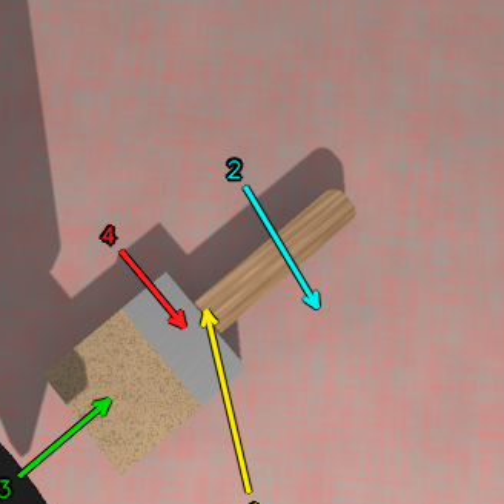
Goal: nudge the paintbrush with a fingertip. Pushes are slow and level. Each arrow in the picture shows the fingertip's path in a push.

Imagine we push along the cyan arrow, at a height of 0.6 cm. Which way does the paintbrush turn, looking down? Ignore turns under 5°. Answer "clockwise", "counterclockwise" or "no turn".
clockwise
